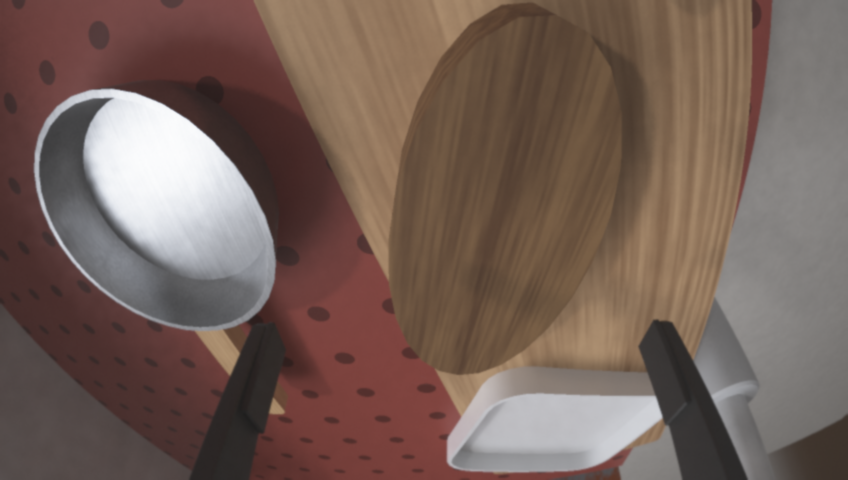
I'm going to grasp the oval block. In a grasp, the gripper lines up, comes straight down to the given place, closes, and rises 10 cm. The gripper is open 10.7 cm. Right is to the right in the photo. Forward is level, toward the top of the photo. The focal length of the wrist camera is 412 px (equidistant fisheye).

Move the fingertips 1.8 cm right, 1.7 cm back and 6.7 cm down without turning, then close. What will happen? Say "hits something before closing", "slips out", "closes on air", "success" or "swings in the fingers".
success

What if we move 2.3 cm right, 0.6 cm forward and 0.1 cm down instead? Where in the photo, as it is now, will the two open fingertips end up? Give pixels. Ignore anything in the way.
[358, 322] and [710, 311]

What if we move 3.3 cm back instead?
[305, 392] and [609, 389]
